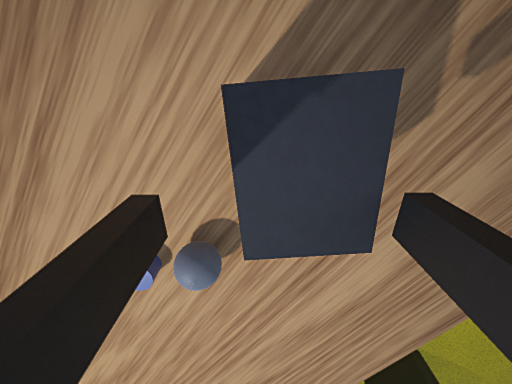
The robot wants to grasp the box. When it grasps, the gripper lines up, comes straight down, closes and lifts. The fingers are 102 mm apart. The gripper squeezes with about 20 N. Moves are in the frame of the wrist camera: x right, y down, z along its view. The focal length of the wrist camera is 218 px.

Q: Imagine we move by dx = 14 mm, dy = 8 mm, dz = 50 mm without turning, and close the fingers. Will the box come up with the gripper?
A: Yes.
